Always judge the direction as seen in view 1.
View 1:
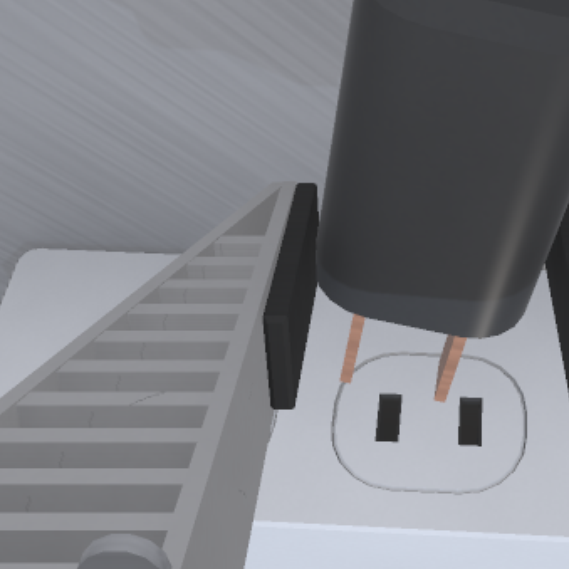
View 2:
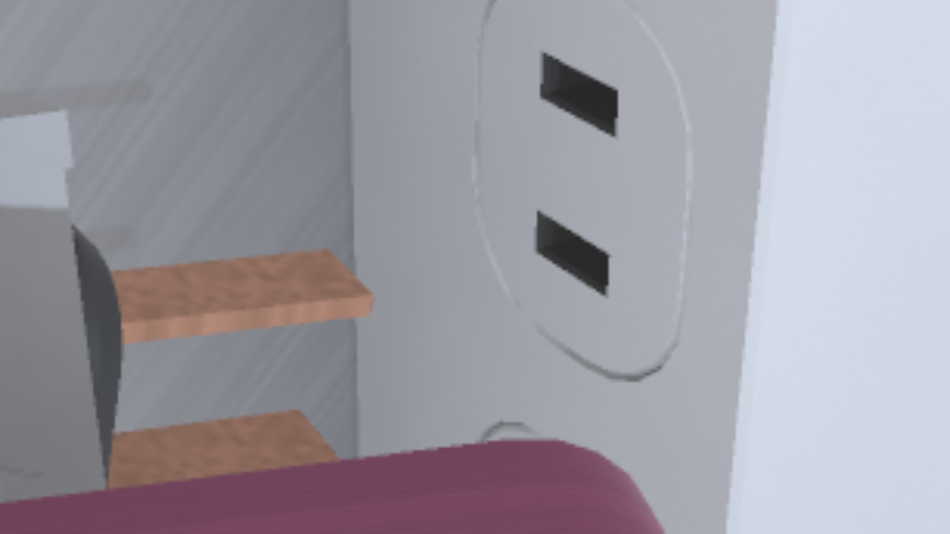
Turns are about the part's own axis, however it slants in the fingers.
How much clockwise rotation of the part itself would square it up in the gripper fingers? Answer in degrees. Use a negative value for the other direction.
-7
